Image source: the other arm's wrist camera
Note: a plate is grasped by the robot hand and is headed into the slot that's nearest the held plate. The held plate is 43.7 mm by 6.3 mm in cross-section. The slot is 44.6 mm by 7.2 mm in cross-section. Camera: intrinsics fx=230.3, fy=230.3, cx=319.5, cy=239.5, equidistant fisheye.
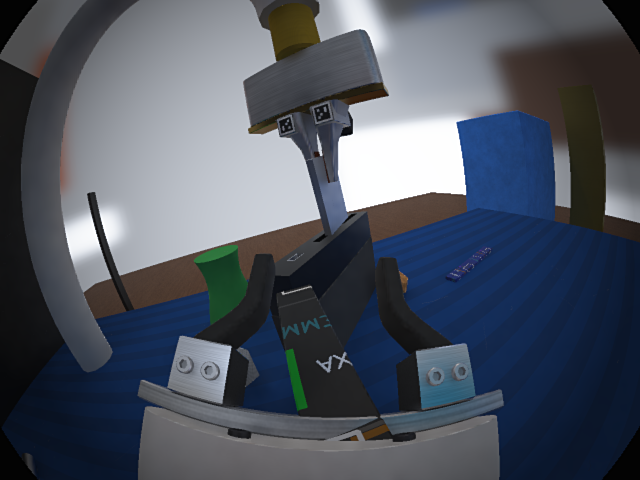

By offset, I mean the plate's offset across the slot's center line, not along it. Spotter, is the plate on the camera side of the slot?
No
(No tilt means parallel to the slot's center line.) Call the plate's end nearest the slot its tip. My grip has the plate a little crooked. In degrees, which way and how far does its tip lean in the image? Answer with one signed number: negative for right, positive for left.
-3.0°
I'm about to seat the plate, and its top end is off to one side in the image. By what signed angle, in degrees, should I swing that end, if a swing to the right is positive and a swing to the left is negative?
3.0°
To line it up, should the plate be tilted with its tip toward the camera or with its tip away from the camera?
Tilt it 5.7° with its tip toward the camera.
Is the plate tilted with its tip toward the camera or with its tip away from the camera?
It's tilted 5.7° with its tip away from the camera.
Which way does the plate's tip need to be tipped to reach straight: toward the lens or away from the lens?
Toward the lens, by 5.7°.
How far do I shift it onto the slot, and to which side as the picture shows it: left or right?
10.1 mm to the left
